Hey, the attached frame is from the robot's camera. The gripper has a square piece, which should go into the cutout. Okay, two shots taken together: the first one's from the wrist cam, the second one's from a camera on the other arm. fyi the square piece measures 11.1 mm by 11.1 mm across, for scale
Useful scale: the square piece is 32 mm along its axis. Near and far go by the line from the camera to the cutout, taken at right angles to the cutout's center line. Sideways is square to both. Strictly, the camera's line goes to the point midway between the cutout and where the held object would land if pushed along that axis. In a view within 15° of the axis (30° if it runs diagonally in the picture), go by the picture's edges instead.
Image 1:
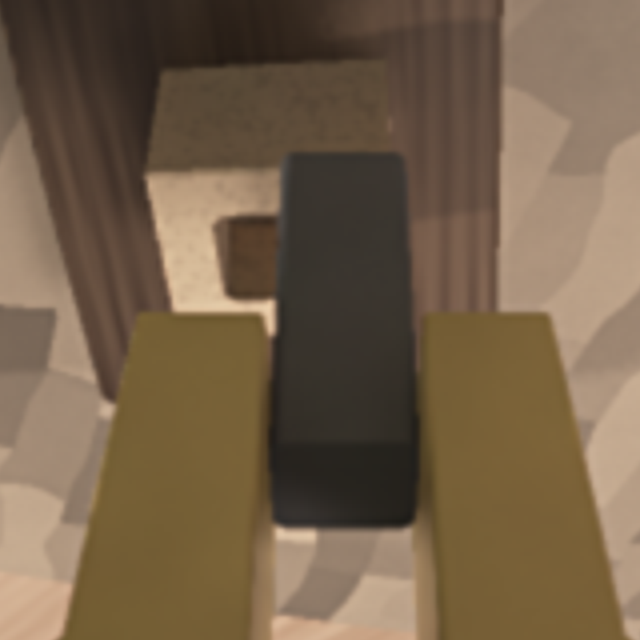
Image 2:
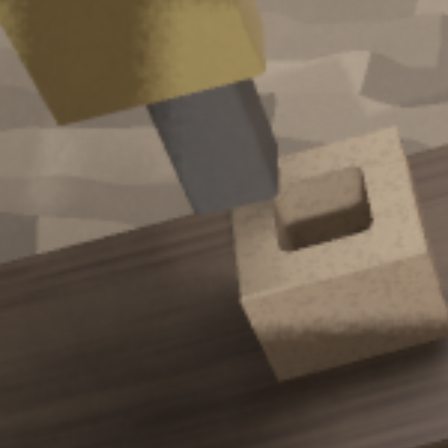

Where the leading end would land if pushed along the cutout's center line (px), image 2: [241, 189]
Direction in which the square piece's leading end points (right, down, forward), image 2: [0.18, 0.78, 0.60]
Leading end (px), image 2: [235, 176]
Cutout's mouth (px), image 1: [277, 258]
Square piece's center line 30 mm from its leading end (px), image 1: [344, 464]
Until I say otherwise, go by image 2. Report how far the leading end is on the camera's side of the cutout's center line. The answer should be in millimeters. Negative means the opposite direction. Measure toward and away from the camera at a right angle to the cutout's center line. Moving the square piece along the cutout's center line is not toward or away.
-8.4
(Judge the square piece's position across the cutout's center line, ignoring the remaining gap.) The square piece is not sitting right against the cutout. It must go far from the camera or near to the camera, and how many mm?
Near to the camera, by 8.4 mm.
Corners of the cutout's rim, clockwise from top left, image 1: [209, 216], [335, 210], [342, 297], [224, 302]
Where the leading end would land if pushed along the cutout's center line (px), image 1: [343, 180]
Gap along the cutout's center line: 2.5 mm
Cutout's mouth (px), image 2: [321, 208]
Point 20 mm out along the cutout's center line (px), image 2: [275, 86]
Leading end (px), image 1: [343, 198]
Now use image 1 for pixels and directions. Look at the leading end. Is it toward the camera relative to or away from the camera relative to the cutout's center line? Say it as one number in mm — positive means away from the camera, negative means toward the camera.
-10.2
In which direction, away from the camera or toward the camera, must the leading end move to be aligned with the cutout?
Away
